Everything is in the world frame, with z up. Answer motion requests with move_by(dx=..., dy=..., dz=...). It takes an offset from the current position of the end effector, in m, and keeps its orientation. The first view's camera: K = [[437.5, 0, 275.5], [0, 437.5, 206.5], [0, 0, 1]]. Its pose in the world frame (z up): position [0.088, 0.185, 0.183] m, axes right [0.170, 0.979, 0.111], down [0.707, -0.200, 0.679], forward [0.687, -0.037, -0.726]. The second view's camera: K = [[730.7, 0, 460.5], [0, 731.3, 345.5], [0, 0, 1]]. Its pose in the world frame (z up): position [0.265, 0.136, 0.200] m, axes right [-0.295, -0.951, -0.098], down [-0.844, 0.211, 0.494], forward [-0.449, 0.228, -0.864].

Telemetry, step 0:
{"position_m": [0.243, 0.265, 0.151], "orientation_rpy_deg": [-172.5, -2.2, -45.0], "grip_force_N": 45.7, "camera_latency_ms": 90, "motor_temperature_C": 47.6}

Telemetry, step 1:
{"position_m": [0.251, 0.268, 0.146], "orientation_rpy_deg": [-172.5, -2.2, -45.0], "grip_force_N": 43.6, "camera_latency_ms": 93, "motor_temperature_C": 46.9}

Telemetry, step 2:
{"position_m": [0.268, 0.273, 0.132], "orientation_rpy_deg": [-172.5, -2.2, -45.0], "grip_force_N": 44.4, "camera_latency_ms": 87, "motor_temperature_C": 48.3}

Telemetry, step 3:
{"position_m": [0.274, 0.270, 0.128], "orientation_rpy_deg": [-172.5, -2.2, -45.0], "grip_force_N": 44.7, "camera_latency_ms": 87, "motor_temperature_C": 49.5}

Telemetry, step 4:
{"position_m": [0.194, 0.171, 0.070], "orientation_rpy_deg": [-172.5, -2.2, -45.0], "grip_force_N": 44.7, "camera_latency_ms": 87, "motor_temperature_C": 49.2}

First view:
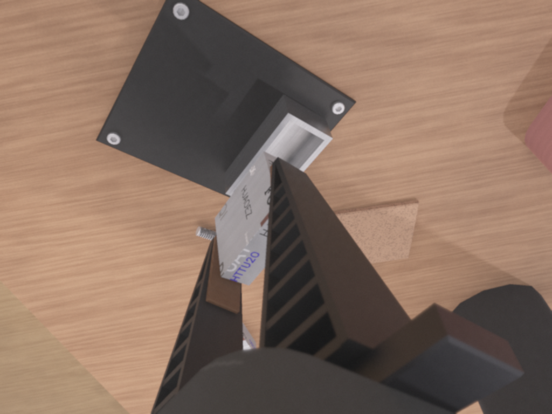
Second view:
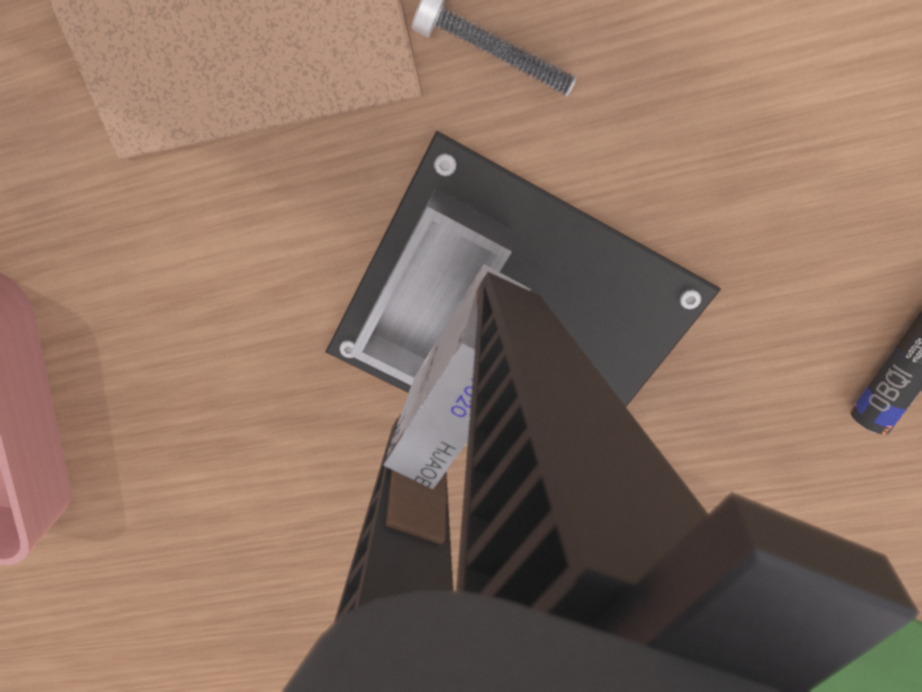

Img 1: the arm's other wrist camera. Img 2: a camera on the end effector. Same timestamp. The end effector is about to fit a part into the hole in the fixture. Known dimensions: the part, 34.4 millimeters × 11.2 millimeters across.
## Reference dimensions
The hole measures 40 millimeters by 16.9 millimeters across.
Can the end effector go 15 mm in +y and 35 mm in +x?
move_by(dx=0.035, dy=0.015, dz=0.000)

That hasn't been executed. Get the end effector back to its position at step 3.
move_by(dx=0.080, dy=0.099, dz=0.058)
